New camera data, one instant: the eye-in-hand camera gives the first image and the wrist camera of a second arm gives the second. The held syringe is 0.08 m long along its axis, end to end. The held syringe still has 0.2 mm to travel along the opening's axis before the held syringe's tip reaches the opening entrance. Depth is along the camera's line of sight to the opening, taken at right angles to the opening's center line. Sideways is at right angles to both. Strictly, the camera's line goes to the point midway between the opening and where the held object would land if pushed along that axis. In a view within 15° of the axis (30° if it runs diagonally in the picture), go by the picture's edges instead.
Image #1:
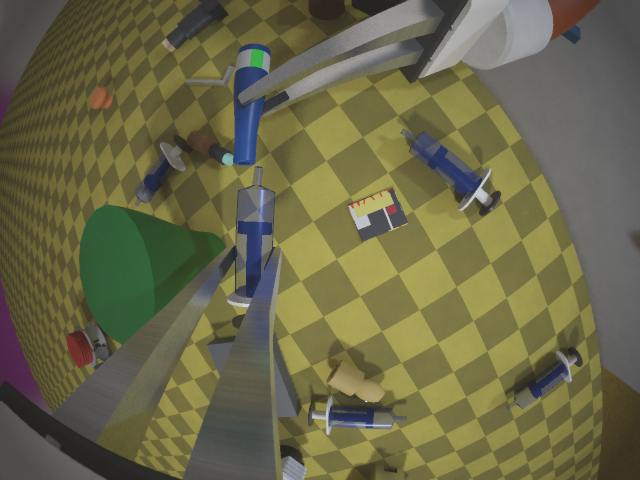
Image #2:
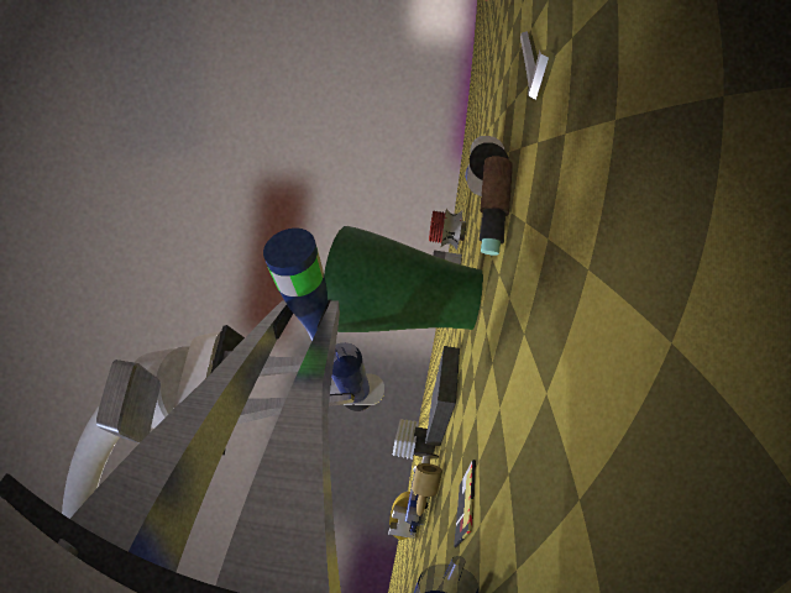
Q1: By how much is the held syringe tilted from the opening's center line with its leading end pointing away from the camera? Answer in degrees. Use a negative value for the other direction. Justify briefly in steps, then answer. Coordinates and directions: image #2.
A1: Leading end at (339,349)
50 mm back along its center line: (352,382)
If it were straight, that would be at (352,385)
The difference has a component of 2.7 px further from the camera
At about 1.55 px/mm, that's 2.7 / 1.55 = 1.7 mm
Its rear end leans asin(1.7 / 50) = 2° that way, so its leading end points nearer to the camera
Answer: -2

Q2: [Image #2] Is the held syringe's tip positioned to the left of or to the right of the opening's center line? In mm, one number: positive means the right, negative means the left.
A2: 5.4

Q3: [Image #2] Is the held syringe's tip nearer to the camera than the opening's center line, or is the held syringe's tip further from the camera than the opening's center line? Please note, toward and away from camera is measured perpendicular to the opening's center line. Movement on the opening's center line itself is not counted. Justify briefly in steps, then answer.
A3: Image #2: leading end at (339,349), opening at (323,339)
Image #1: leading end at (258,167), opening at (244,163)
Let g be the gap along the axis, d the offset away from image #2's camera, and s the offset to the right in image #2
s ≈ 5.4 mm
In image #2 it looks 7.1 mm out along the axis: 0.49 g - 0.87 d + 0.03 s = 7.1
In image #1 it looks 1.6 mm out along the axis: 0.97 g - 0.03 d + 0.22 s = 1.6
Solving: g = 0.2 mm, d = -7.9 mm
Answer: nearer
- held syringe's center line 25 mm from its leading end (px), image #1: (255,217)
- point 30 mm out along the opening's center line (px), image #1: (242,227)
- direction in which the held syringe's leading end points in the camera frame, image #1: [0.05, -1.00, -0.06]
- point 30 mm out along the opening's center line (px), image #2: (333,364)
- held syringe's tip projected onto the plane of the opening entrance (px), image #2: (339,349)
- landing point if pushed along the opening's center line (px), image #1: (258,166)
